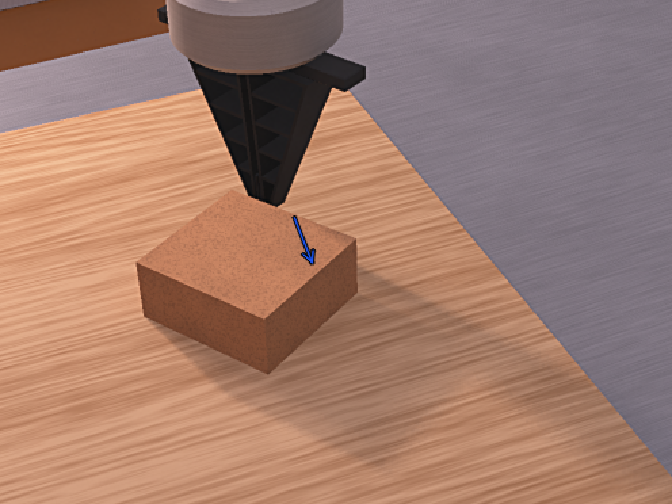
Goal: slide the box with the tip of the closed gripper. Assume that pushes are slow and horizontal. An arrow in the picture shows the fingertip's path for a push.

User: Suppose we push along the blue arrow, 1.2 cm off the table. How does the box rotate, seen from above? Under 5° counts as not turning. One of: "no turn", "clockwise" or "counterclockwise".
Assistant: clockwise
